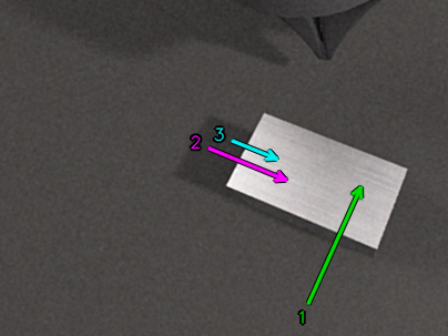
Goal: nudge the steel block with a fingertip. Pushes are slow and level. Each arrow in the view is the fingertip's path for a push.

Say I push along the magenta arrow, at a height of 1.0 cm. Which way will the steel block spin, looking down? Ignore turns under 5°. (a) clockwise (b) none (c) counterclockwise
b
